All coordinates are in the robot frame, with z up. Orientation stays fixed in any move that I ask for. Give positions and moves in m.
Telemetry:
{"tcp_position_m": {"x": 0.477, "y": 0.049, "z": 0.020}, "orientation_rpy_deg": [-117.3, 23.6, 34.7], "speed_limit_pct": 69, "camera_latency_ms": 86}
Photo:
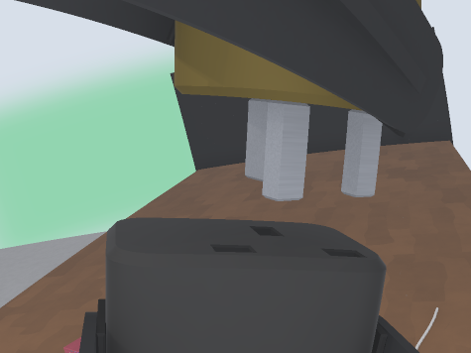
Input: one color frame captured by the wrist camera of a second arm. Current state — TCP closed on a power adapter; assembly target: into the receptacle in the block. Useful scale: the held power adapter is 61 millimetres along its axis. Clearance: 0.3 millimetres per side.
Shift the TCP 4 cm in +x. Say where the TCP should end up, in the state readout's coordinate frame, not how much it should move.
{"x": 0.517, "y": 0.049, "z": 0.020}

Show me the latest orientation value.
[-117.3, 23.6, 34.7]
